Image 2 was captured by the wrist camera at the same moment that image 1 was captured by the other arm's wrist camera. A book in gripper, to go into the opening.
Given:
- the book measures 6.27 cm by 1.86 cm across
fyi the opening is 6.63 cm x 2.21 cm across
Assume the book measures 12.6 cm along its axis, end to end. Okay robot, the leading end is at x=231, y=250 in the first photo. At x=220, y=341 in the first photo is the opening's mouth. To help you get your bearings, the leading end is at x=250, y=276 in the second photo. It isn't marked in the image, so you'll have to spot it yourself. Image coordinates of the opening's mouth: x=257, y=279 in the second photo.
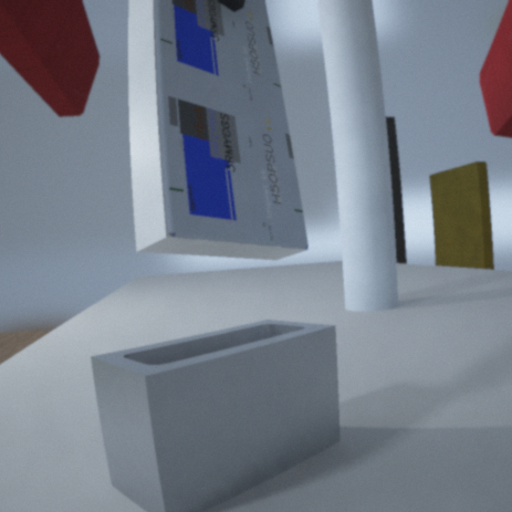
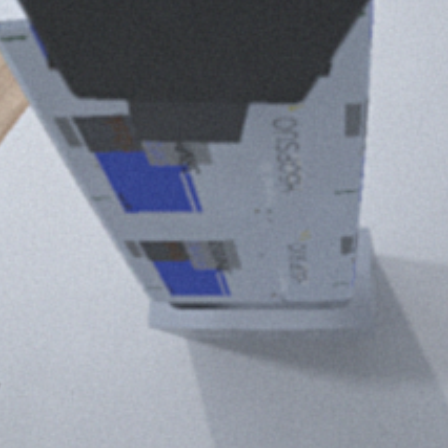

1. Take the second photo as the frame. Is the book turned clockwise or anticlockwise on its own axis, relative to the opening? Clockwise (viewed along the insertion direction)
Anticlockwise
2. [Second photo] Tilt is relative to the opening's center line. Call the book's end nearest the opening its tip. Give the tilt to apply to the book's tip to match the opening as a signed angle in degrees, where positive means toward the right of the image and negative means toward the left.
+7°
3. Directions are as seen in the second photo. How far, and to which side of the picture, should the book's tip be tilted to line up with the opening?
7° to the right
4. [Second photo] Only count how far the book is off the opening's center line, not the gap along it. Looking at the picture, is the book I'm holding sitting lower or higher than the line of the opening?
lower
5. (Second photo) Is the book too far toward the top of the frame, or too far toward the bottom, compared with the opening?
Too far toward the bottom
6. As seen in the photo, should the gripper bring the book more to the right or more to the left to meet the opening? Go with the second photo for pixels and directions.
It should bring it more to the left.
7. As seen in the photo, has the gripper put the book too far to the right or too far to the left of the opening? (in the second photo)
It has put it too far to the right.
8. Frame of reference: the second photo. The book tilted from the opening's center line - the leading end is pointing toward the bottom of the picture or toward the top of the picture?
Down
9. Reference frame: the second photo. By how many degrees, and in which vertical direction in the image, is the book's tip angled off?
12° down
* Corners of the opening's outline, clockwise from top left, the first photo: x=118, y=355, x=267, y=323, x=309, y=327, x=153, y=366
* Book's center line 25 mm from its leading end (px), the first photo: x=222, y=180
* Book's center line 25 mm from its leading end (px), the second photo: x=241, y=242
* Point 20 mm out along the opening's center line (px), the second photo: x=244, y=269
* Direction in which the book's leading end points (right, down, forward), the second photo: [0.16, 0.59, 0.79]
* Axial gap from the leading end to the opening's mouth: 30 mm
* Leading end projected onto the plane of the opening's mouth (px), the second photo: x=268, y=290
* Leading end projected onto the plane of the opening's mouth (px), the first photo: x=238, y=340
